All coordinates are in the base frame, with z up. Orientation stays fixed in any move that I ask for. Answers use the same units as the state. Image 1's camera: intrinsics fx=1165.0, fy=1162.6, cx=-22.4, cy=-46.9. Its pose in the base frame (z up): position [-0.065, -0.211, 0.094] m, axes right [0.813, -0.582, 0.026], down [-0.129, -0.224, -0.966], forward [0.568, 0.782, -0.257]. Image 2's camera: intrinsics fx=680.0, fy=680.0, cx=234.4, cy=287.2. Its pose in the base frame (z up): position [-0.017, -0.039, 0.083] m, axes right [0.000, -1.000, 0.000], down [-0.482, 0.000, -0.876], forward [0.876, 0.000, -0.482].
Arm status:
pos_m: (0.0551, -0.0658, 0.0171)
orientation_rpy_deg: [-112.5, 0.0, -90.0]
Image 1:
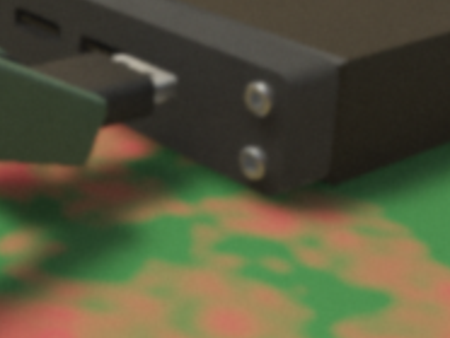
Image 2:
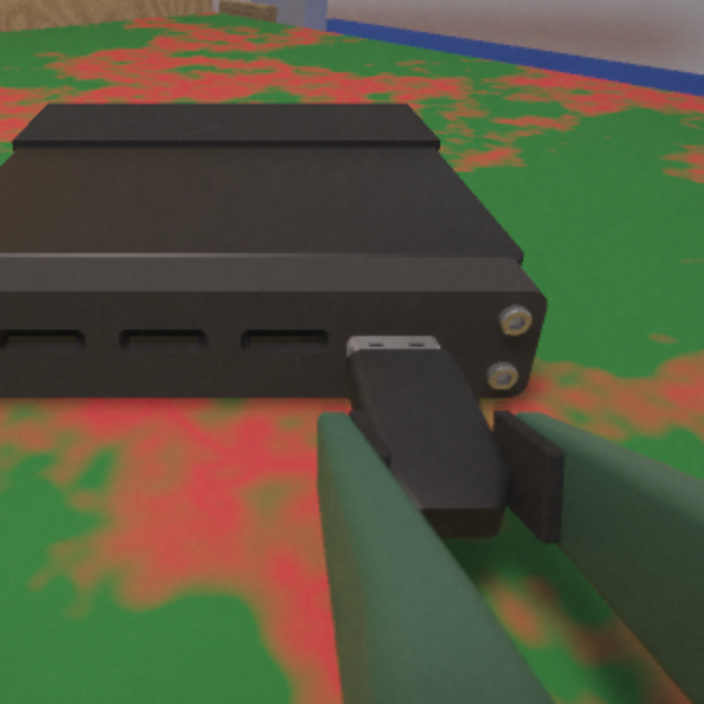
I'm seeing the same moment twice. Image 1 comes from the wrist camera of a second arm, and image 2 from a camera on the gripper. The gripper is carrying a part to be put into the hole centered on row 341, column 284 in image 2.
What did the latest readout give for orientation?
[-112.5, 0.0, -90.0]
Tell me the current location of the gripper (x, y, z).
(0.0551, -0.0658, 0.0171)
